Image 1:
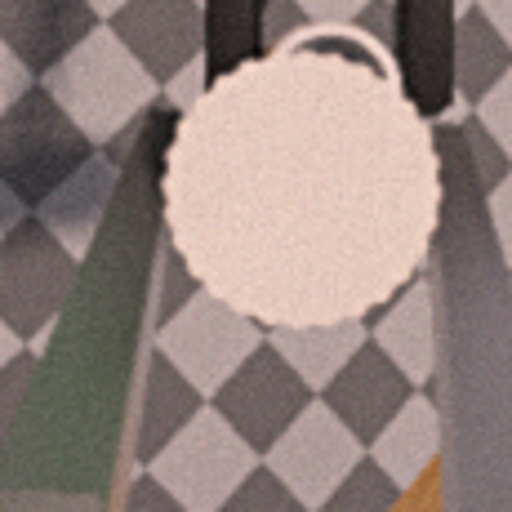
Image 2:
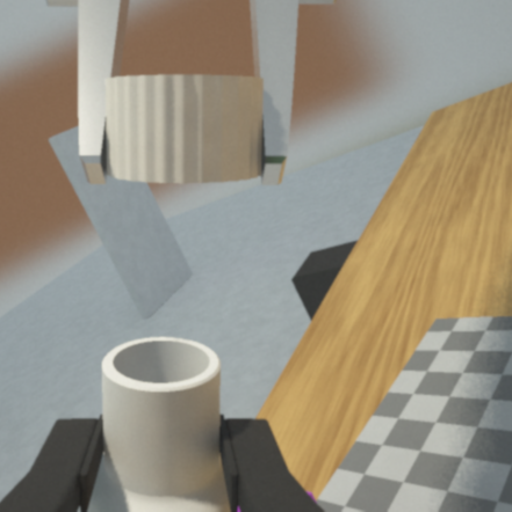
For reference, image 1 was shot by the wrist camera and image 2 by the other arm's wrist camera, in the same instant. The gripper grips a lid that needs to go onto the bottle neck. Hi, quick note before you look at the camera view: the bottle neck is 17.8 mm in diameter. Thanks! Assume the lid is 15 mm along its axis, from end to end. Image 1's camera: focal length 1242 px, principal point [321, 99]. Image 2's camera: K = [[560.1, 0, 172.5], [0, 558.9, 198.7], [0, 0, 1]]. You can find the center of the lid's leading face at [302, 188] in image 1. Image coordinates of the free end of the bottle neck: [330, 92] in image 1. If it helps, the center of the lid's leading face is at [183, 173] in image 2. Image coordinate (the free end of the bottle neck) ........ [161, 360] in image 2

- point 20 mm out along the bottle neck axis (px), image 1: [334, 79]
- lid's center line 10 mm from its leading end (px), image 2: [184, 111]
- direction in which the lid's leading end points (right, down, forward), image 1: [-0.02, 0.07, 1.00]
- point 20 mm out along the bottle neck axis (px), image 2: [160, 230]
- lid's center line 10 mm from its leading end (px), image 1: [302, 188]
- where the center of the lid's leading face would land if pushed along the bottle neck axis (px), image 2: [183, 329]

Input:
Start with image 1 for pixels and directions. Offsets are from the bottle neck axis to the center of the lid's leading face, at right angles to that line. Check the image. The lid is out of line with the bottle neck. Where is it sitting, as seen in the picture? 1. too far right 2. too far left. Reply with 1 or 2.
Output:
2

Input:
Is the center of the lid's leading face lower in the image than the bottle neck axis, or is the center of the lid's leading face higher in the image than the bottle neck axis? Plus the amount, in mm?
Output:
11.8 mm lower
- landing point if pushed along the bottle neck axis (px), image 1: [302, 187]

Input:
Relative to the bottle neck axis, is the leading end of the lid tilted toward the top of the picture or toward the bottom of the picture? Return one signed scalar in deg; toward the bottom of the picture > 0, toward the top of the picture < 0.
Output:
0
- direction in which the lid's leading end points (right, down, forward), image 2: [0.00, 0.99, 0.16]

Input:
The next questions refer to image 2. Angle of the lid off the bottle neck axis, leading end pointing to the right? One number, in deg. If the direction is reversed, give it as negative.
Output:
0
